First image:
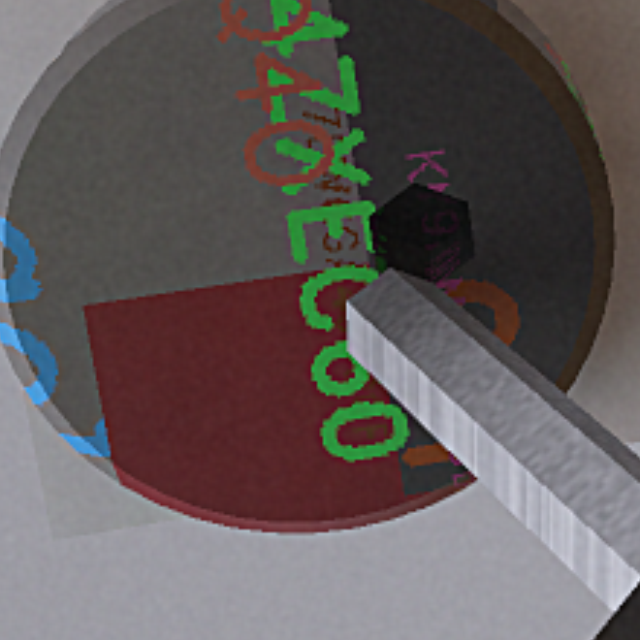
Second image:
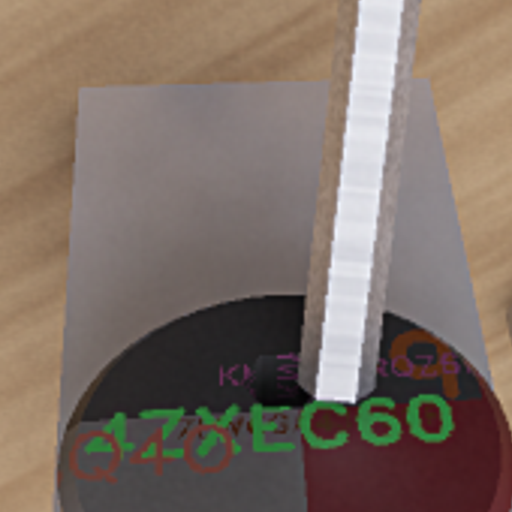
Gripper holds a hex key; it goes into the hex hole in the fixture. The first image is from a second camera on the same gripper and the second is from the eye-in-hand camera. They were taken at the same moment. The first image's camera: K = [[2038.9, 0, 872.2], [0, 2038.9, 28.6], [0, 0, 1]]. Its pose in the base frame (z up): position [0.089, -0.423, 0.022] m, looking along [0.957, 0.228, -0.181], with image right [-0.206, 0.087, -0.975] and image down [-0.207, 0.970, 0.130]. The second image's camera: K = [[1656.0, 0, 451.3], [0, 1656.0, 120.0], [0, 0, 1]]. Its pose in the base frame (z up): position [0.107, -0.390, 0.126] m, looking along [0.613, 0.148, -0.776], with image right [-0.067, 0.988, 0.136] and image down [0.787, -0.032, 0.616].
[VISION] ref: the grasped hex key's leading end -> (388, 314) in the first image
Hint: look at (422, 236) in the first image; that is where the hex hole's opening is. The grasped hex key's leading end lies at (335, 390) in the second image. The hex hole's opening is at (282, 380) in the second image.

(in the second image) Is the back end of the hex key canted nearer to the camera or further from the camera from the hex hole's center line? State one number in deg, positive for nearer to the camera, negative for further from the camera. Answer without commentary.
-24
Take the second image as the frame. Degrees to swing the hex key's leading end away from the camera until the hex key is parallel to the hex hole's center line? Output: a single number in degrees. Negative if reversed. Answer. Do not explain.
24
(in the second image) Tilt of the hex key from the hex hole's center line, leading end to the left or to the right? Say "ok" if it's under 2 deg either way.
Left
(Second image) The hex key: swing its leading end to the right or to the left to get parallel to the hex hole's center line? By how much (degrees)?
5 deg right
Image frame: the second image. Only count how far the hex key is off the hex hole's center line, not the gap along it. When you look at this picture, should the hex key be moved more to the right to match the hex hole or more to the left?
left
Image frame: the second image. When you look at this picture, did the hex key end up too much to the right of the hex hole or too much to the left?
right
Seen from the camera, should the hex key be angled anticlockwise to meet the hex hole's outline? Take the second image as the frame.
Yes
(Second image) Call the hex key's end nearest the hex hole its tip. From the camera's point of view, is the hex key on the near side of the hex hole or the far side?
The near side.
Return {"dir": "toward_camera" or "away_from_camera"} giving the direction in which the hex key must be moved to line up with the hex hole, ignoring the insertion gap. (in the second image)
{"dir": "away_from_camera"}
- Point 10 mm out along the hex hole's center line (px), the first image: (421, 289)
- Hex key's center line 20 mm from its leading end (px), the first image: (534, 447)
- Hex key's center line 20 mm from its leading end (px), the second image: (361, 164)
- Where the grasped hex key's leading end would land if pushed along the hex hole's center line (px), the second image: (334, 400)
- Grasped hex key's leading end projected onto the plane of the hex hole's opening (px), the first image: (389, 307)
